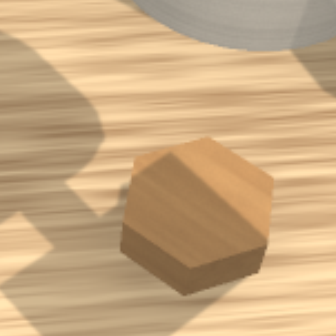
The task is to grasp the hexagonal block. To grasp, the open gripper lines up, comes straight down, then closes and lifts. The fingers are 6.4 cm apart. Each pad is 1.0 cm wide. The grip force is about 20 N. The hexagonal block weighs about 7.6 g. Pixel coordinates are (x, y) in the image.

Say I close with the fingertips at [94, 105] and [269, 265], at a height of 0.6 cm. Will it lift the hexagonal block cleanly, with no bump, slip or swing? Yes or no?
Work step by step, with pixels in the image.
Way in: clear.
The fingers overlap it by 0.7 cm from their tips.
Width at the pads: 3.6 cm
Once gripped, the pads press on it about 10° from head-on.
Weight: about 7.6 g
Center of mass: [196, 214], 0.4 cm horizontally from the middle of where it's gripped
The pads can hold that.
Answer: Yes
